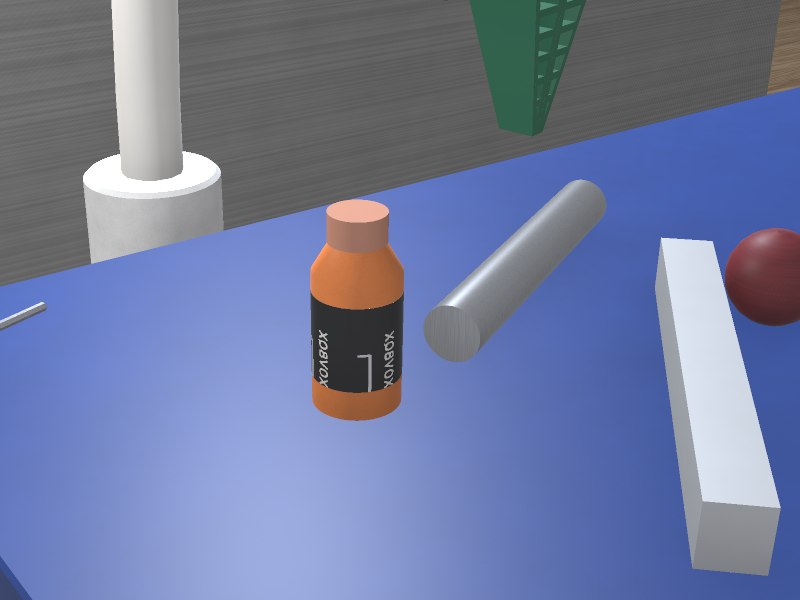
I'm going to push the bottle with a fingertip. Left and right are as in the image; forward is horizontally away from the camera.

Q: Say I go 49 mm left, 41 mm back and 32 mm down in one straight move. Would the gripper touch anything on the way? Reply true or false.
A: false
